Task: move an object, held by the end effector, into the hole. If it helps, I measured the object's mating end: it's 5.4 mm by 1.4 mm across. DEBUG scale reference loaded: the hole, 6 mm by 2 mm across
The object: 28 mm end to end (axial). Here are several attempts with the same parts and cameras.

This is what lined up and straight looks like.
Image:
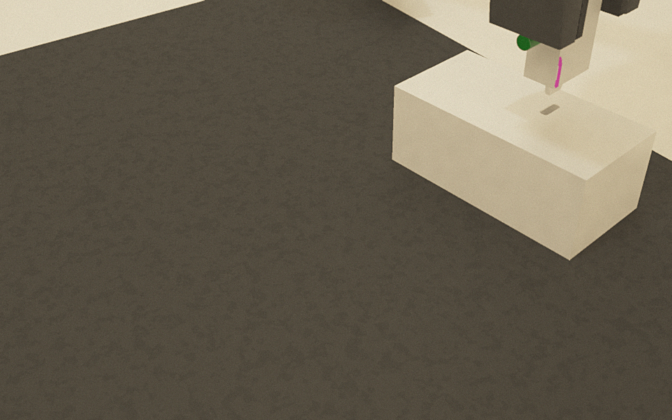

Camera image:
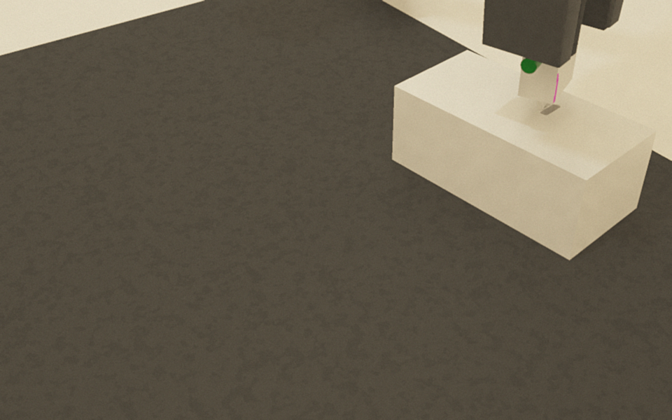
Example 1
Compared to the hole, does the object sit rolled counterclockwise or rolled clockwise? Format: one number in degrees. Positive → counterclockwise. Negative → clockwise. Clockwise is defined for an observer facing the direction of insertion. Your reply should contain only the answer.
16
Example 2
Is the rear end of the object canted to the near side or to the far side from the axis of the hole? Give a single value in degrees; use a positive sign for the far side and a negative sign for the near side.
-1
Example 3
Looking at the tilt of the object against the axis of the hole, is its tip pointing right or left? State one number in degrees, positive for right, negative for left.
1
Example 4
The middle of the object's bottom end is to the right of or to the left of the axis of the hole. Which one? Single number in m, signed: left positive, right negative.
0.002
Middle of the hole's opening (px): (550, 109)
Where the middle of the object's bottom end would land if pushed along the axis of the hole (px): (542, 105)
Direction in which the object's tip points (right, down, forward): [0.03, 0.78, 0.62]
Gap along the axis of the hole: 0.000 m

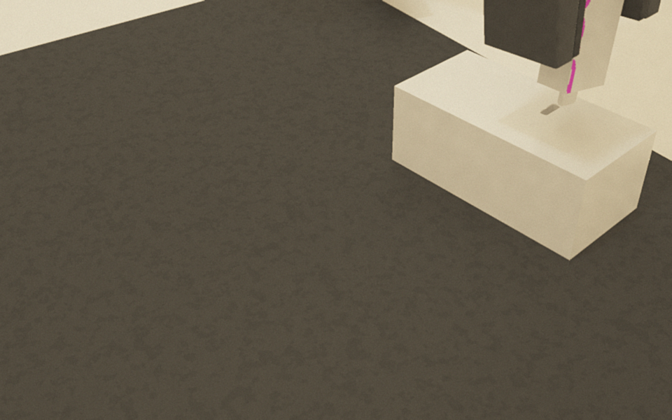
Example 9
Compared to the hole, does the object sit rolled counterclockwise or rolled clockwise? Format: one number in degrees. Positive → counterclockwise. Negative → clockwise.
-7
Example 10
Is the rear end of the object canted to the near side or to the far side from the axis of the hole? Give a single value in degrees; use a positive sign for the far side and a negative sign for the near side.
10
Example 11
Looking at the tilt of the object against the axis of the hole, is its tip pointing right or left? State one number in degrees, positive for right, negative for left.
-2
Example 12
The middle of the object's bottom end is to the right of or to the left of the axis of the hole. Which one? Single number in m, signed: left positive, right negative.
-0.003
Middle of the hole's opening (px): (550, 109)
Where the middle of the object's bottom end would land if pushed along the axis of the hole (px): (564, 115)
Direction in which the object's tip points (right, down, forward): [-0.07, 0.88, 0.47]
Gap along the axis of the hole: 0.003 m
